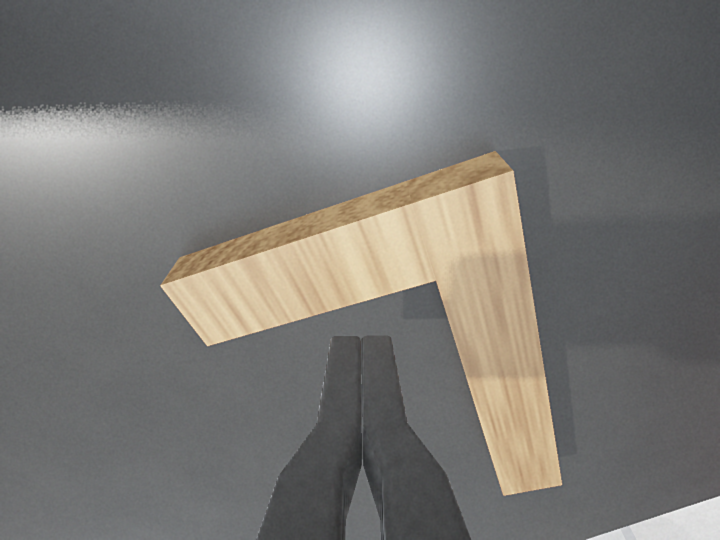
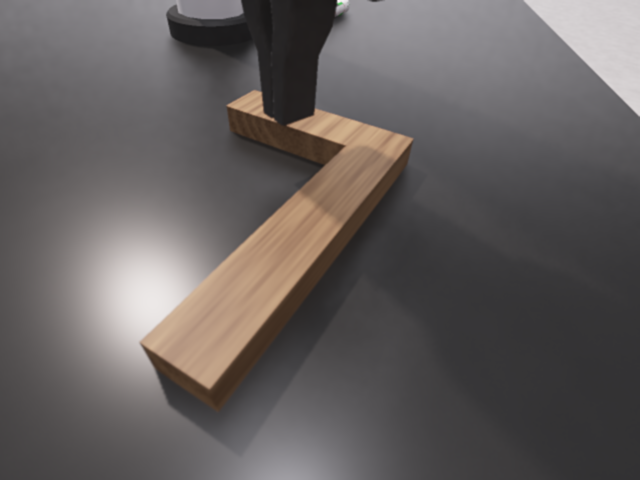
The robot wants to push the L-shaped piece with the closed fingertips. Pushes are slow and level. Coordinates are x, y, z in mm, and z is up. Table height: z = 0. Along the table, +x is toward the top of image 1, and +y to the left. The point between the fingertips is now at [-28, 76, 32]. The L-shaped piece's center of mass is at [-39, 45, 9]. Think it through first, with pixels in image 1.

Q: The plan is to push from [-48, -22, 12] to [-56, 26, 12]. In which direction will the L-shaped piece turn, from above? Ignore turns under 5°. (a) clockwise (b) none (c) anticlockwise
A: Center of mass: [441, 336]
Path: [611, 357] to [485, 373]
Looking along the push, its line passes 20 mm left of the center of mass.
Pushing on the left turns it clockwise.
Answer: a
